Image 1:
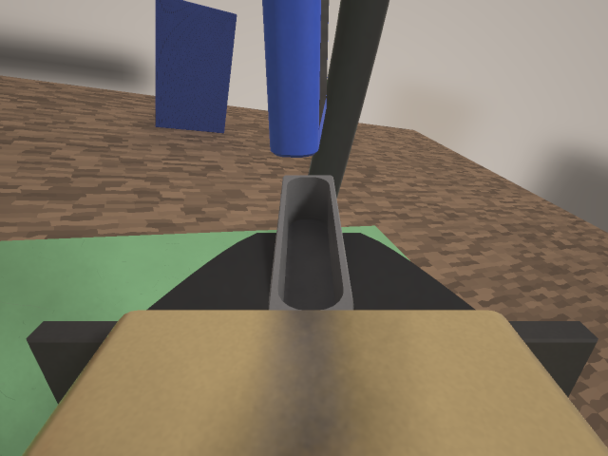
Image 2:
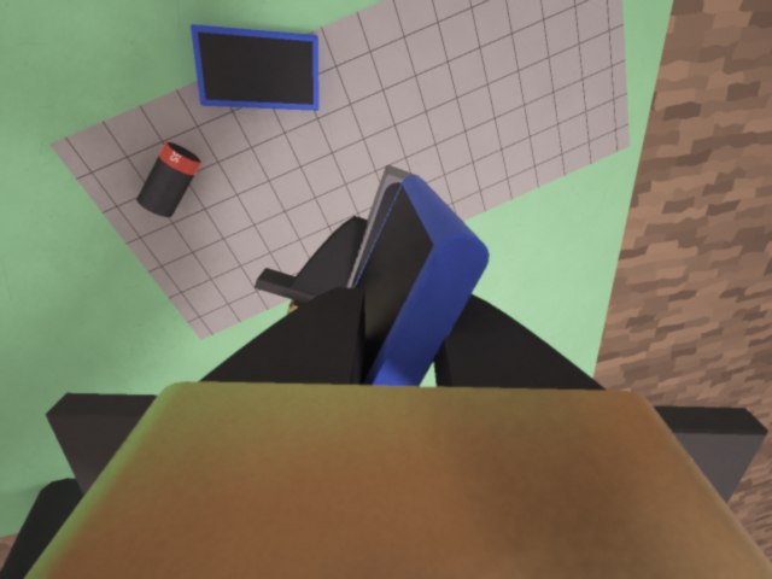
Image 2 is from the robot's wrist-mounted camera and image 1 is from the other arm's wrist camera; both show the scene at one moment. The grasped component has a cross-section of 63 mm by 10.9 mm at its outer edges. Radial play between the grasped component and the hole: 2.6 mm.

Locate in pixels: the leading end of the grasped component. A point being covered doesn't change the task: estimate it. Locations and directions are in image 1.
(304, 126)
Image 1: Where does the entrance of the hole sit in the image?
(309, 225)
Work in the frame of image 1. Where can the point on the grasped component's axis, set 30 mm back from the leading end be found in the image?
(304, 5)
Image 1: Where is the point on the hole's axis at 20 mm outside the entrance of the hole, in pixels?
(309, 166)
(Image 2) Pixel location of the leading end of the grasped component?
(387, 242)
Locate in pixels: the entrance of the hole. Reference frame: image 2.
(381, 246)
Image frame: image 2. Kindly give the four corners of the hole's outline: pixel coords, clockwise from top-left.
(389, 178), (420, 189), (375, 304), (347, 296)
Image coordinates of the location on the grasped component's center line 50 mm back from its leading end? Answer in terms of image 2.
(392, 280)
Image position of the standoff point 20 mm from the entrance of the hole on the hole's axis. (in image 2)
(381, 261)
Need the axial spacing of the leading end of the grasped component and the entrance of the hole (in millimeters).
27.1 mm
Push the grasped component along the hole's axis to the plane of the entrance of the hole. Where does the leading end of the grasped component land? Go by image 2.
(387, 223)
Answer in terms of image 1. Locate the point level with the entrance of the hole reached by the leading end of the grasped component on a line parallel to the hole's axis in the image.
(304, 205)
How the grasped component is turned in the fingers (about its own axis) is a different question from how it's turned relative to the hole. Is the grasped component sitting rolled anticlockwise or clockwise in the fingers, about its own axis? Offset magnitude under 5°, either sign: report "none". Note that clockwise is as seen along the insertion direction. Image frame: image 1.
Clockwise
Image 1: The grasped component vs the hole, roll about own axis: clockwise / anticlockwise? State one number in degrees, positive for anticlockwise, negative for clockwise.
-5.2
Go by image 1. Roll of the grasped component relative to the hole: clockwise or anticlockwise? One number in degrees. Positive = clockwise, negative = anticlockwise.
5.2
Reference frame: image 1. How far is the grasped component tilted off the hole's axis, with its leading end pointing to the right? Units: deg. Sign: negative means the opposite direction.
0.3
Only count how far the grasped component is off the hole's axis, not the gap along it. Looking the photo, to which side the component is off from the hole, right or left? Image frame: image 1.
Left
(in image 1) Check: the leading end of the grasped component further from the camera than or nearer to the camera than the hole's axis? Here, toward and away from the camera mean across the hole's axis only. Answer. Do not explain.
Further
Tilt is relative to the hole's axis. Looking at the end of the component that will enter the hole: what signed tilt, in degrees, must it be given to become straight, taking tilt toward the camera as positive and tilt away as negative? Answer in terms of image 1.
-5.8°
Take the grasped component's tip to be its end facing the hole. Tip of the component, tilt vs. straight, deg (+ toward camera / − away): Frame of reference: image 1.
5.8°
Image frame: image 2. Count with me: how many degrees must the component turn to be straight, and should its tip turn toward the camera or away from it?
5.6 degrees, toward the camera.
